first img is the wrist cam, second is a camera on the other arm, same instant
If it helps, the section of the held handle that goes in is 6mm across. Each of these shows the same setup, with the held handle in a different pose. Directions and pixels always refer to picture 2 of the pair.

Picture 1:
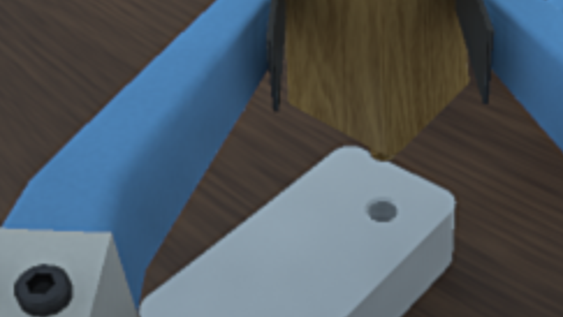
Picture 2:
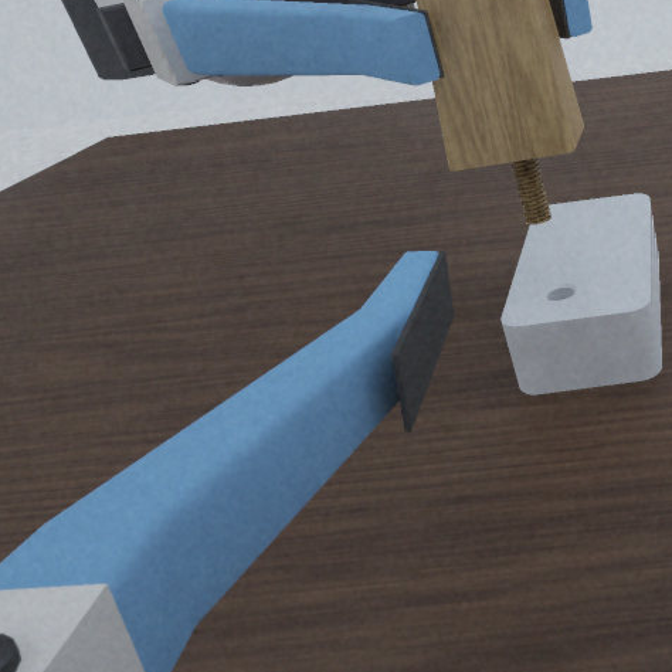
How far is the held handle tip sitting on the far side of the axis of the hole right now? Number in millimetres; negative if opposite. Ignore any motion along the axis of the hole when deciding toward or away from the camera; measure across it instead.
1

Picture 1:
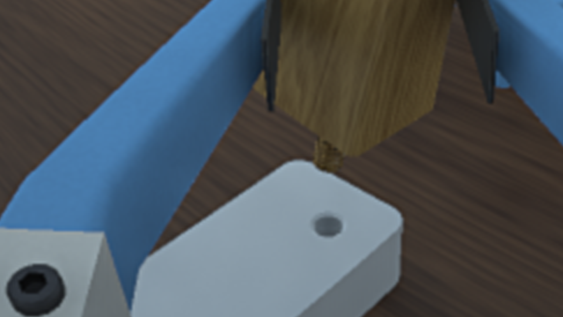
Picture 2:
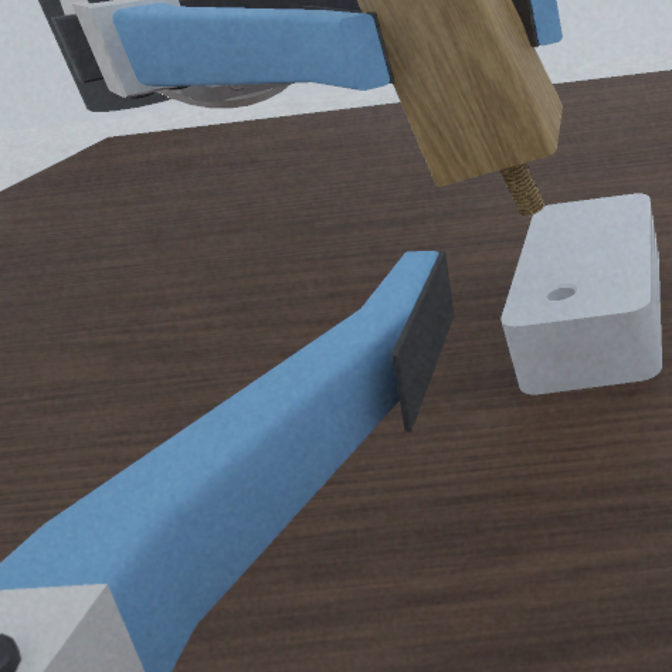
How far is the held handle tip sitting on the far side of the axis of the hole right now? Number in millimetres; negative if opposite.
3

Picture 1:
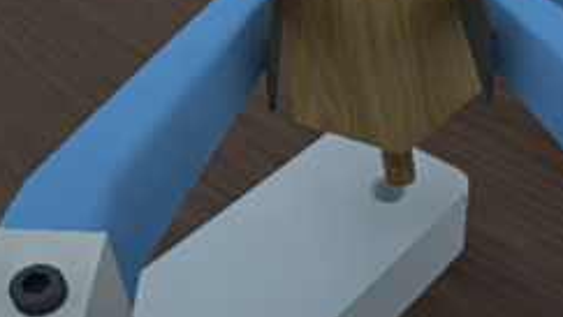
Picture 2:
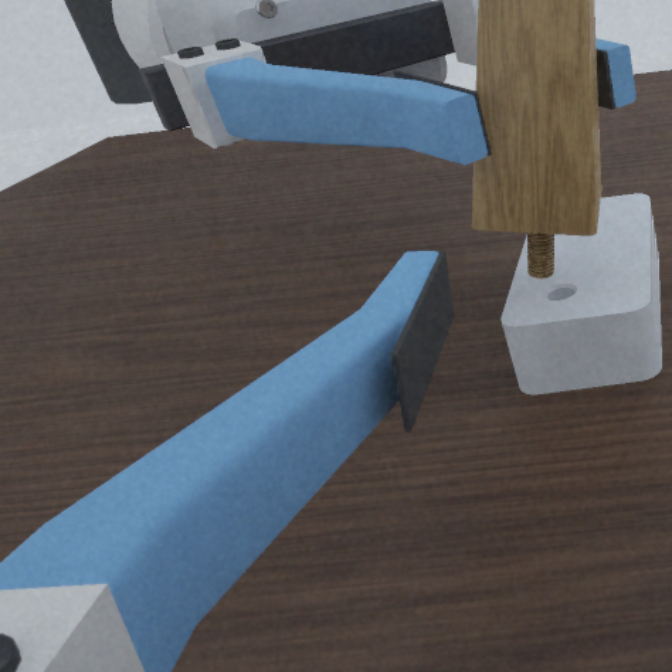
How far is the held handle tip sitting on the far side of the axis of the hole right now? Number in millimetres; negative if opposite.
1

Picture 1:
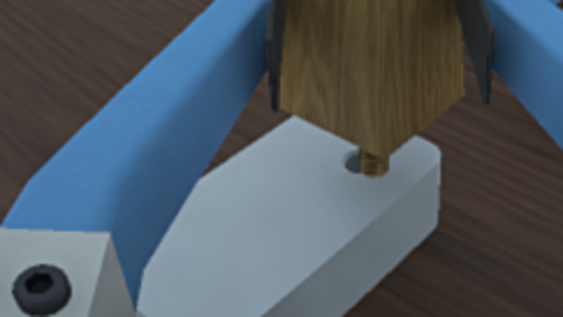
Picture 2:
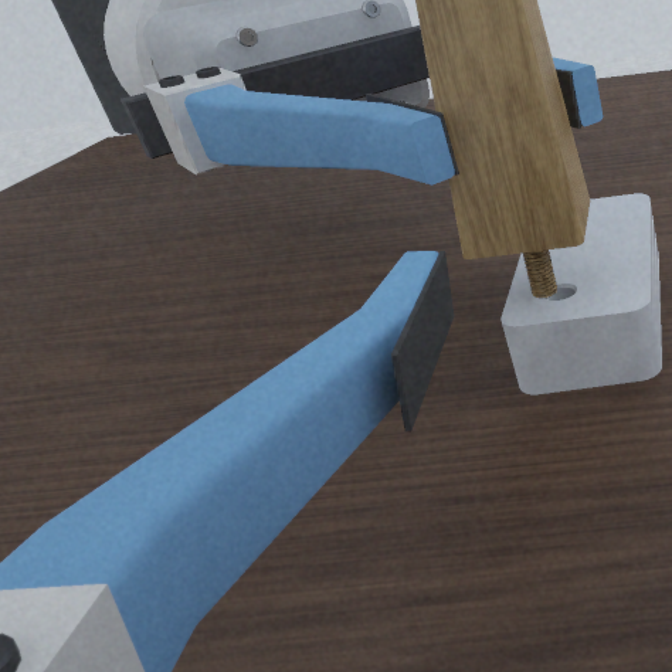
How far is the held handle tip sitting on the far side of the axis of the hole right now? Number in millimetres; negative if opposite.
1
